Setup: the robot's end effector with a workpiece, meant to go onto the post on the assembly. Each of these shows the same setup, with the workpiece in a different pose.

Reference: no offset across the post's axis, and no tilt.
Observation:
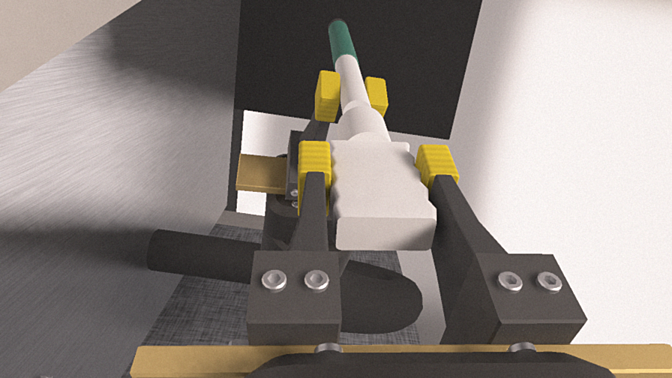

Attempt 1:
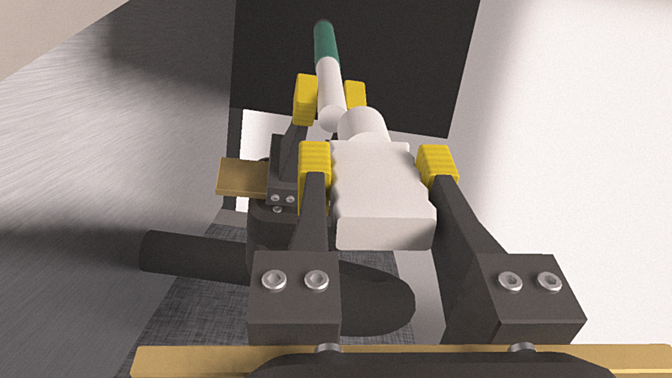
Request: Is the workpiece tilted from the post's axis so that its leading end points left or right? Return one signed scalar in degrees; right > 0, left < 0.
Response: -0.1
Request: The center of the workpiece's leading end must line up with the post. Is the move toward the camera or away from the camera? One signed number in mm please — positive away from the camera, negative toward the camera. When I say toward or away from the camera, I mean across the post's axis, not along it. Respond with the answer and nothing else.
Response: -2
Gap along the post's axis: 9 mm

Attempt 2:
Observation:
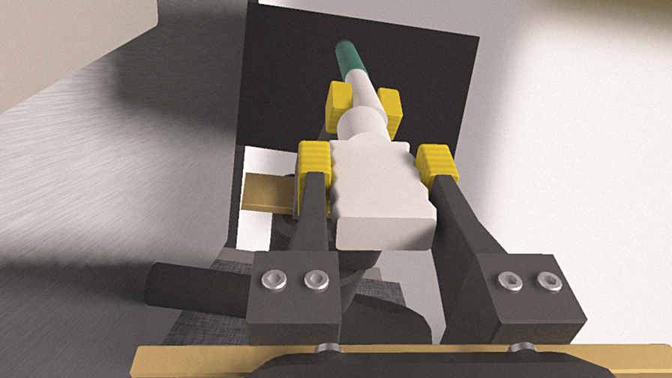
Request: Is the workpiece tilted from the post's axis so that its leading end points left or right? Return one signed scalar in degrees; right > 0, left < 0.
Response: 1.7
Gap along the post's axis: 3 mm

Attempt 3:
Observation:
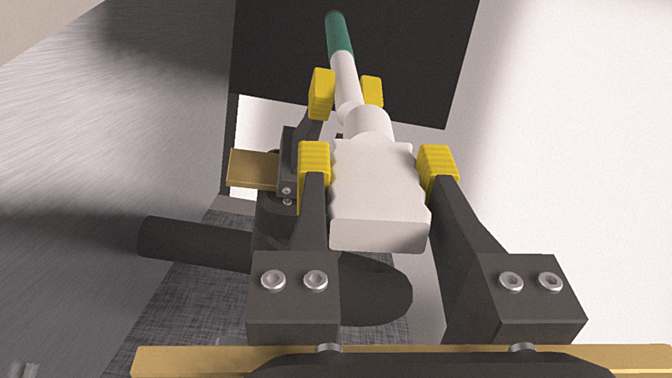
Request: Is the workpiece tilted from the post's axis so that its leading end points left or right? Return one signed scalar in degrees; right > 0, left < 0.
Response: 3.1
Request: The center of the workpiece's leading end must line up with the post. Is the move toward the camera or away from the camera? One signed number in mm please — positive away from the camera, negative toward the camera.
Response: -2
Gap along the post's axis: 10 mm

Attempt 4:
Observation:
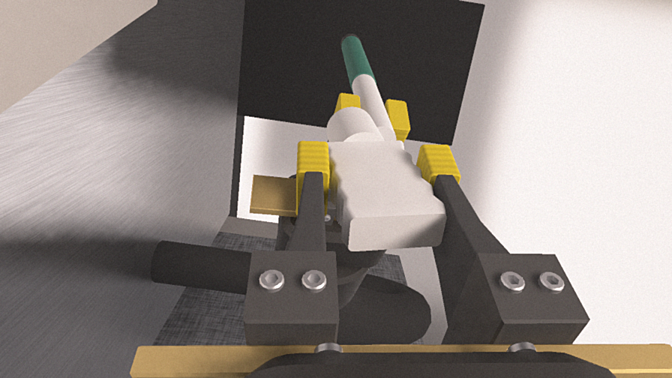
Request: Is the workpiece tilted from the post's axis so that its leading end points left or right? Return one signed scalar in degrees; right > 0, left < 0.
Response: -6.1
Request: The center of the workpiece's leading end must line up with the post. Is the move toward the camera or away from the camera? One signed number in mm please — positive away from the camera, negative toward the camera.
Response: 9
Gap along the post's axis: 2 mm

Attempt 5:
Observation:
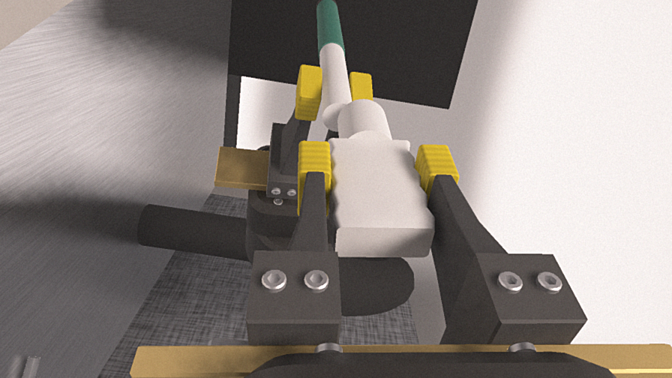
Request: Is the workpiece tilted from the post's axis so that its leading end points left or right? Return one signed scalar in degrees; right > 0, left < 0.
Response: 0.1
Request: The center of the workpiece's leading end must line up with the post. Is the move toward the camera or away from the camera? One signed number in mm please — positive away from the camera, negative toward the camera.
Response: -3
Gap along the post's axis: 1 mm

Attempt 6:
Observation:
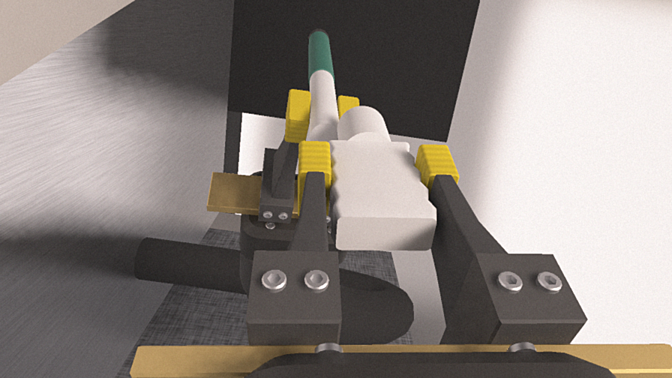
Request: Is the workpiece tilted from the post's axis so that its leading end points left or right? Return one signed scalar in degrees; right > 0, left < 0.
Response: 0.0
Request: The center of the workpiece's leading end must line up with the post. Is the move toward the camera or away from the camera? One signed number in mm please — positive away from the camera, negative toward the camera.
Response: 2
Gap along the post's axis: 0 mm

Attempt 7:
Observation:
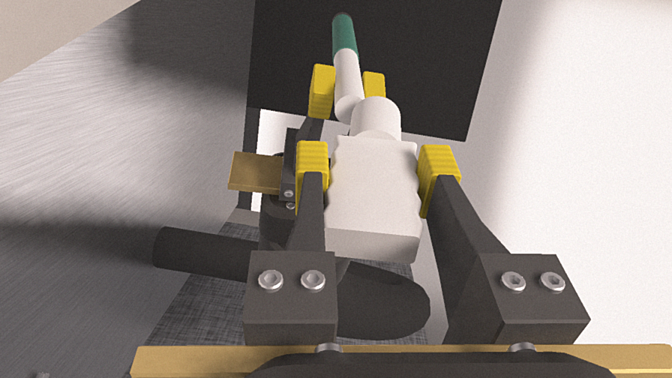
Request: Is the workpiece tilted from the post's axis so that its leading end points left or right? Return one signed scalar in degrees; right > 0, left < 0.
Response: 7.2
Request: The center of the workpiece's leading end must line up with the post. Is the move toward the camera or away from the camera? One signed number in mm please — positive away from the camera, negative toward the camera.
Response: -4
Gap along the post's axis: 3 mm
